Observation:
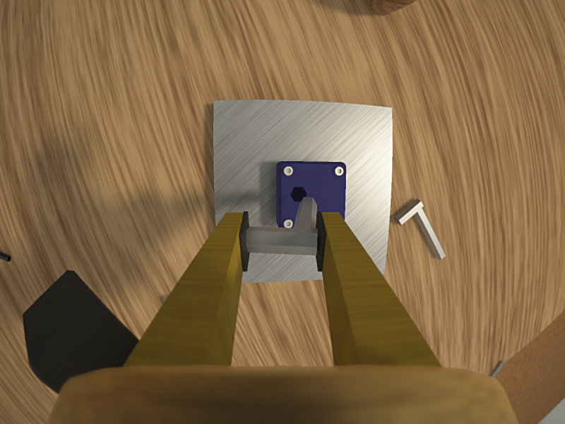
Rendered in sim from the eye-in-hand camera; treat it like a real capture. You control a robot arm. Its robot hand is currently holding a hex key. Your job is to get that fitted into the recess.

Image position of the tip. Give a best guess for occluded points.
(308, 204)
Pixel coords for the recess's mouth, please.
(298, 194)
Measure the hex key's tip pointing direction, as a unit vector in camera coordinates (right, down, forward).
[0.12, -0.26, 0.96]
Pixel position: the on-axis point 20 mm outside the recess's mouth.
(304, 198)
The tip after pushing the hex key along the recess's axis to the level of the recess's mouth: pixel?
(301, 199)
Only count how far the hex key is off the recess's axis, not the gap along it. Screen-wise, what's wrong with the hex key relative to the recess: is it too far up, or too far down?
It's too far down on the screen.
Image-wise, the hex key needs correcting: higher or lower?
Higher
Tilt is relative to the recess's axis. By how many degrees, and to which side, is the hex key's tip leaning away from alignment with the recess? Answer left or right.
12.6 degrees, right
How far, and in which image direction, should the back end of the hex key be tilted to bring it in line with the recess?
12.6° to the right
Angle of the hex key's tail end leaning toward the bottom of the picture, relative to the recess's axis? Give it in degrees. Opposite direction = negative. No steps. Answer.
4.8
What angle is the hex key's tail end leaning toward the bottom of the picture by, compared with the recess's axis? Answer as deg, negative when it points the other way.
4.8
